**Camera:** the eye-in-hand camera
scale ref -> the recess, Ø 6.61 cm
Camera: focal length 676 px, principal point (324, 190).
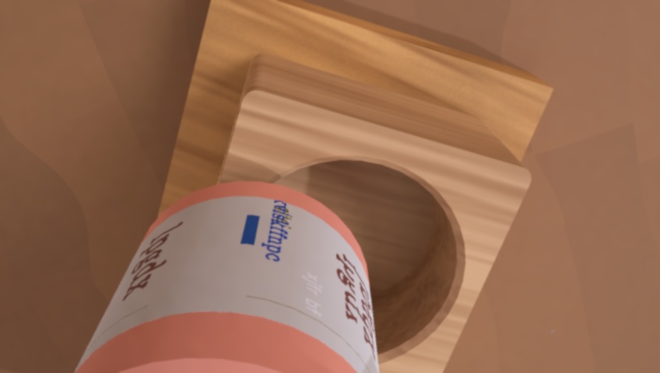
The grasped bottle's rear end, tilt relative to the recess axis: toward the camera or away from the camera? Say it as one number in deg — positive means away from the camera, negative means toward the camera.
1
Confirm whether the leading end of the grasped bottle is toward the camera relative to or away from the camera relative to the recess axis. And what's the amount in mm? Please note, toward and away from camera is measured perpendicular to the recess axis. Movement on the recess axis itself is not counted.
away, 0.4 mm
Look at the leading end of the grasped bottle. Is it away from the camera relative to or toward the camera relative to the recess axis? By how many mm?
away, 0.4 mm
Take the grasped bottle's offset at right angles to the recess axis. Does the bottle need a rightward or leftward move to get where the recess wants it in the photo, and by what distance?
Rightward, 25.9 mm
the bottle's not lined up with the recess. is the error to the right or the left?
to the left
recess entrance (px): (344, 270)
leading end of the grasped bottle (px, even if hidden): (252, 284)
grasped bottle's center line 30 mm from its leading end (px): (240, 351)
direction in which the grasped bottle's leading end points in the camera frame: [0.00, -0.41, 0.91]
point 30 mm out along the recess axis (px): (354, 331)
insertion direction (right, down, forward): [-0.05, -0.39, 0.92]
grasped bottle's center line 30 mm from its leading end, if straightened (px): (247, 349)
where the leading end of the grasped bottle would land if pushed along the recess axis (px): (253, 275)
